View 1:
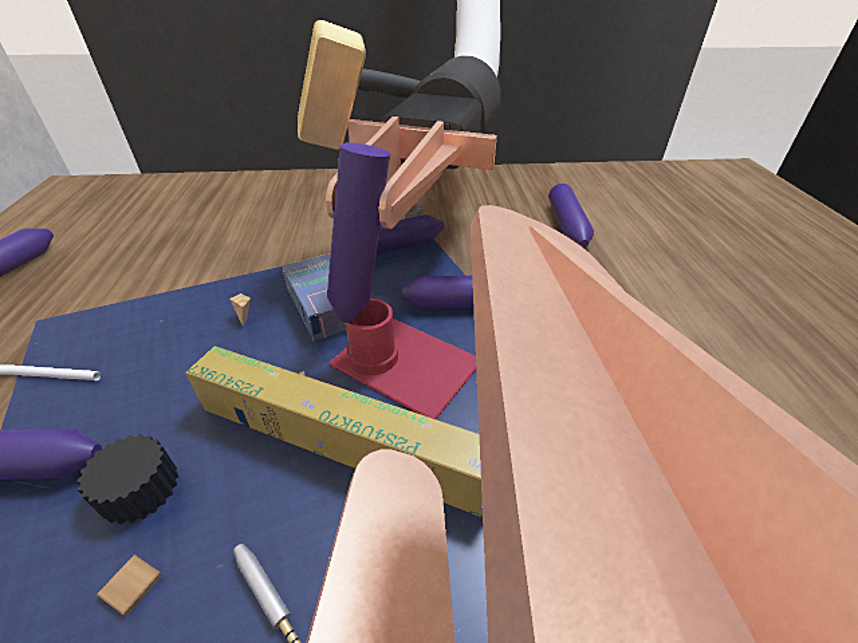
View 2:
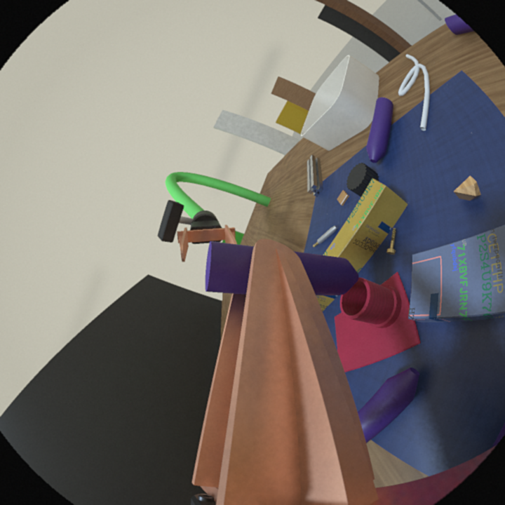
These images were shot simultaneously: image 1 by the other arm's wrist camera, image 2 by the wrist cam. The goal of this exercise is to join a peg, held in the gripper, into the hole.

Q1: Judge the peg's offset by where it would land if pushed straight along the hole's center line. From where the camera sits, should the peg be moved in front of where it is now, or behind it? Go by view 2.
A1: in front
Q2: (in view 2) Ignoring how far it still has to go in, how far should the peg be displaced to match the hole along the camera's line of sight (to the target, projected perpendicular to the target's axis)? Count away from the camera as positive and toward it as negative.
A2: -5 mm
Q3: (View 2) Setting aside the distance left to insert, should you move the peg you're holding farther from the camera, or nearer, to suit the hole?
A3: Nearer
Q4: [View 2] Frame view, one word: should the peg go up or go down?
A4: down
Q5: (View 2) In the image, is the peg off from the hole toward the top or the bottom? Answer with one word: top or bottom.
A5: top
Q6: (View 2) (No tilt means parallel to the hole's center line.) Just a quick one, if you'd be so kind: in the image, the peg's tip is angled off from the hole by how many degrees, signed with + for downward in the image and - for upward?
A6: -12°
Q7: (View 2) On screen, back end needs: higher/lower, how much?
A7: Higher, 12°
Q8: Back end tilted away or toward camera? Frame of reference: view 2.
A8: toward
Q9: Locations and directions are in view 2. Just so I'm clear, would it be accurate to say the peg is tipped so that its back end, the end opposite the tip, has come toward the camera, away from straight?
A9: Yes
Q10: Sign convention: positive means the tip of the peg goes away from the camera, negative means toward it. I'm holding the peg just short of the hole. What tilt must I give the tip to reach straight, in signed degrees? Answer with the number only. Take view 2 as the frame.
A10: -8
